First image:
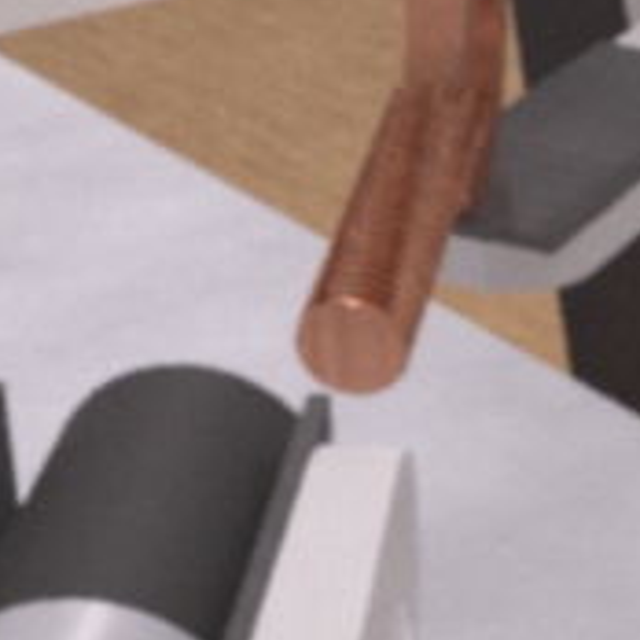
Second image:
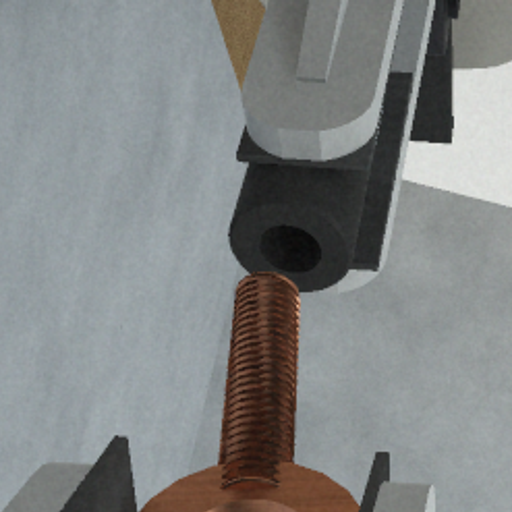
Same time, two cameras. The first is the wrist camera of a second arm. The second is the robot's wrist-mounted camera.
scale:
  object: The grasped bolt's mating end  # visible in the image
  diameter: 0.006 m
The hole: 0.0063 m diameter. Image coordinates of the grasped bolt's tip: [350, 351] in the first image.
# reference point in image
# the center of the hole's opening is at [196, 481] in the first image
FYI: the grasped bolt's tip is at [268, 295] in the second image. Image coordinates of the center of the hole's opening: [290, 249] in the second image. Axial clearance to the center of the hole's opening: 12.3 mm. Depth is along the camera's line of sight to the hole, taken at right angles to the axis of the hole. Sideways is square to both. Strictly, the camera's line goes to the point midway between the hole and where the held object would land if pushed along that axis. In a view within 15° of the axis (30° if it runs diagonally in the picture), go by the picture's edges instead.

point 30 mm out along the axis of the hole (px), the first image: [302, 218]
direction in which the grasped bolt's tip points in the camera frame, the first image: [-0.05, 0.60, -0.79]
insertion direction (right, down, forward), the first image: [0.03, 0.49, -0.87]
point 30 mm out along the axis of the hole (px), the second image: [232, 480]
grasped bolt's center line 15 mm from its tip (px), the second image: [260, 408]
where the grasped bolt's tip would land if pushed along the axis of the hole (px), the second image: [290, 208]
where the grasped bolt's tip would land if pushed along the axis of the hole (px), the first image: [312, 473]
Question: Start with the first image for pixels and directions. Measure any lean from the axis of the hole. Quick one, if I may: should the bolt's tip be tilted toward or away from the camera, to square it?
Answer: Toward
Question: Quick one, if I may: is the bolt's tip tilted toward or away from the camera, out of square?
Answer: Away
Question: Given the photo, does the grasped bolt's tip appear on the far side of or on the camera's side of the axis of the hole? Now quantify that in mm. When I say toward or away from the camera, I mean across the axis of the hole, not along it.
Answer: 2.3 mm to the camera's side
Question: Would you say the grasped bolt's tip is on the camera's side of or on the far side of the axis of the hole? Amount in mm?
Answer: 2.3 mm to the camera's side
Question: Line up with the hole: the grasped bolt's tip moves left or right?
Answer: left
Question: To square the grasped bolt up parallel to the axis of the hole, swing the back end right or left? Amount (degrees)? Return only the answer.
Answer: 1° left
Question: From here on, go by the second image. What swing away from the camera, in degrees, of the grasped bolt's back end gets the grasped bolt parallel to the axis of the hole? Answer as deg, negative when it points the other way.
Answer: 6
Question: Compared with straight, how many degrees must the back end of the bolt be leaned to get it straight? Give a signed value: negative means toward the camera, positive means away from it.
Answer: +6°
